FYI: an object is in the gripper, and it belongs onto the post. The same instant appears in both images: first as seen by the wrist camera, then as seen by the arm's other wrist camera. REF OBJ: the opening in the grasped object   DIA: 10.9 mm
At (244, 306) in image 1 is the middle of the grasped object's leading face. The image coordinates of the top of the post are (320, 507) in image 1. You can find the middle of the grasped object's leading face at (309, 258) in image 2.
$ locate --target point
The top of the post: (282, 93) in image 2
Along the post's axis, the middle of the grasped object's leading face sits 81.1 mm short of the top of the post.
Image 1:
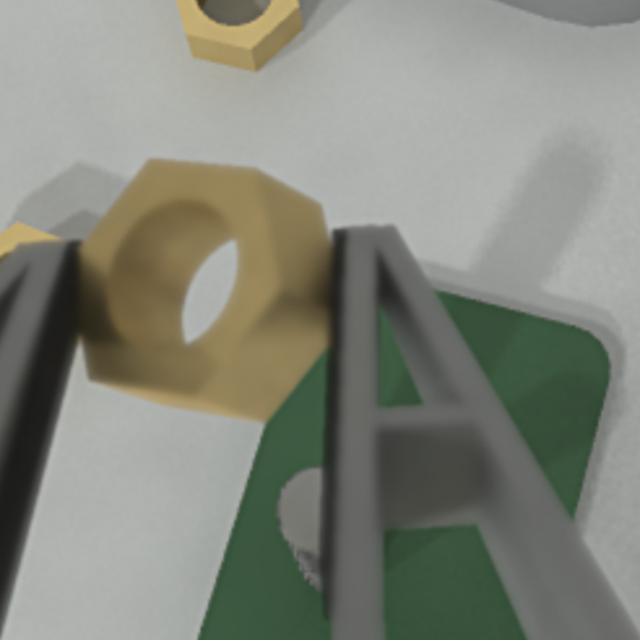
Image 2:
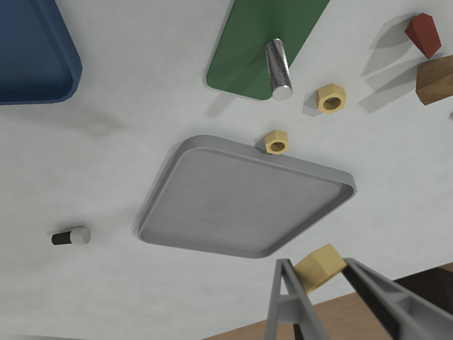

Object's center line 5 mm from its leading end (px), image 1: (202, 287)
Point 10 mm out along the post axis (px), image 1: (313, 491)
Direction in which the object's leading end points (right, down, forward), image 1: [0.42, 0.28, 0.86]
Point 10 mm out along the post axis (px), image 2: (284, 109)
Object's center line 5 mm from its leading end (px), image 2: (318, 271)
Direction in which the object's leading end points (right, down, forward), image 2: [-0.50, -0.73, 0.46]
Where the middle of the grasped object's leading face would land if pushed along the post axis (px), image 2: (282, 94)
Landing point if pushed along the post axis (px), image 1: (318, 505)

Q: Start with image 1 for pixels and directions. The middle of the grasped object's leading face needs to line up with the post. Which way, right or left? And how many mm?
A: 0.2 mm right

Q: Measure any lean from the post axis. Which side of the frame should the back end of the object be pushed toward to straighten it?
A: Right

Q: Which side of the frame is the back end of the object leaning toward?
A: Left

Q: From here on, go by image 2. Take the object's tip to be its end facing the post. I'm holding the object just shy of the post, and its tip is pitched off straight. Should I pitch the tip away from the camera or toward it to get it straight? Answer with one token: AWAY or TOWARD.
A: AWAY

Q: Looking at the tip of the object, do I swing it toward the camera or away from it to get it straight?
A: Away
